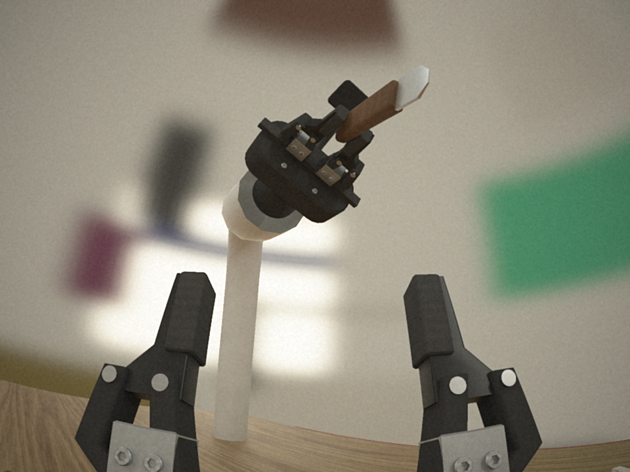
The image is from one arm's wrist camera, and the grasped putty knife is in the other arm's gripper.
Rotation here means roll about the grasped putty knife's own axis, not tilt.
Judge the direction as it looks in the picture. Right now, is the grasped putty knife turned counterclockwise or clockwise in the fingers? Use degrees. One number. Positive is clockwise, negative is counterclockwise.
-26

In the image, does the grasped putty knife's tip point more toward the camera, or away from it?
toward

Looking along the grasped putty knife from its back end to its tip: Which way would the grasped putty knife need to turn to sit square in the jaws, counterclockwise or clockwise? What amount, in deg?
counterclockwise, 26°

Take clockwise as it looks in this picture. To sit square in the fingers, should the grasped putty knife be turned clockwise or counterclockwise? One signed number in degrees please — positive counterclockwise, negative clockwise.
-26

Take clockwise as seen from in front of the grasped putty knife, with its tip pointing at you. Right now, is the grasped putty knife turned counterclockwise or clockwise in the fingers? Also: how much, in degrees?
counterclockwise, 26°
